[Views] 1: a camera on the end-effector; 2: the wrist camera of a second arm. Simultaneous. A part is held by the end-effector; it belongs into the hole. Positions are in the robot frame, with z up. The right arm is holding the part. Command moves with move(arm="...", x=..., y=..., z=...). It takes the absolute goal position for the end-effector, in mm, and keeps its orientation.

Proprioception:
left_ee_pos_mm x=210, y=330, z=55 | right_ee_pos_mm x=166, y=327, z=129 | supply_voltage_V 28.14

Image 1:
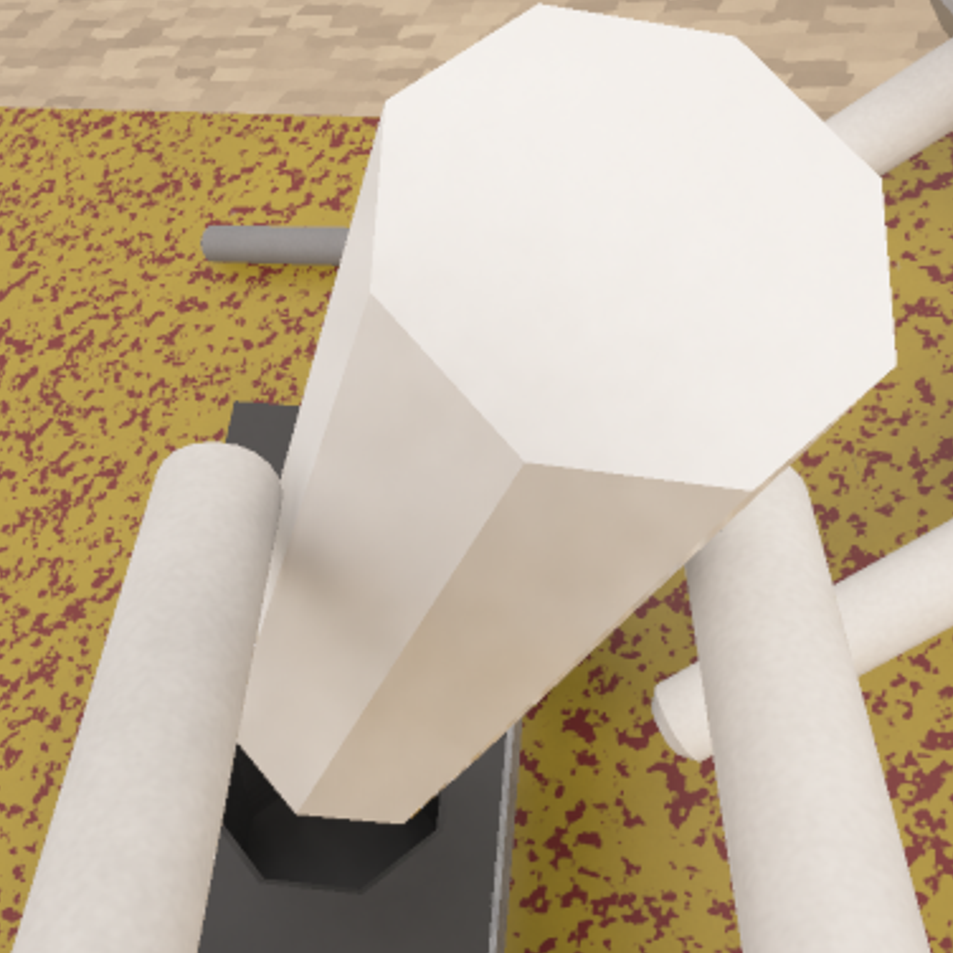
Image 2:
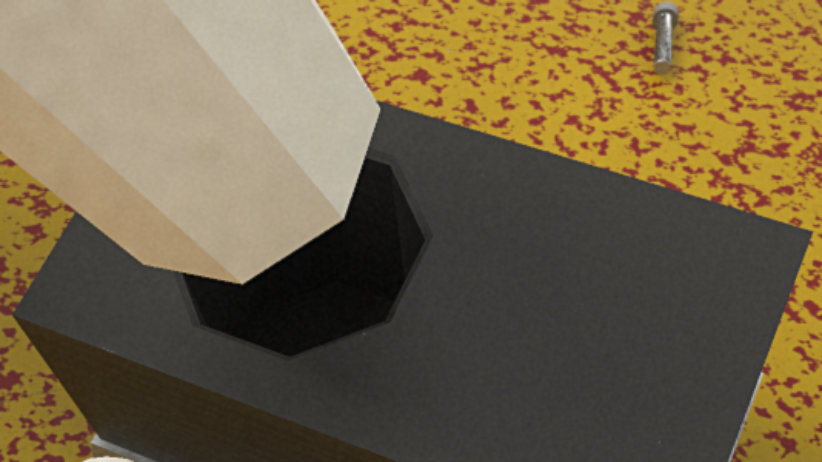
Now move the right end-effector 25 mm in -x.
move(arm="right", x=141, y=327, z=129)
